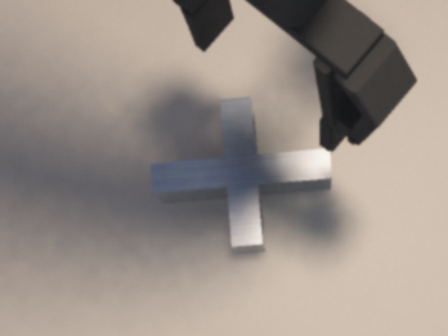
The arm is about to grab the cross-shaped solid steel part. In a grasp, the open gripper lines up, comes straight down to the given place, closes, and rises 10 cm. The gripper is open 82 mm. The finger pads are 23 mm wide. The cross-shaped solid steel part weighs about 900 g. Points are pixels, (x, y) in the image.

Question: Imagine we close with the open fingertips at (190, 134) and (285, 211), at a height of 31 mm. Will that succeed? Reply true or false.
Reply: false
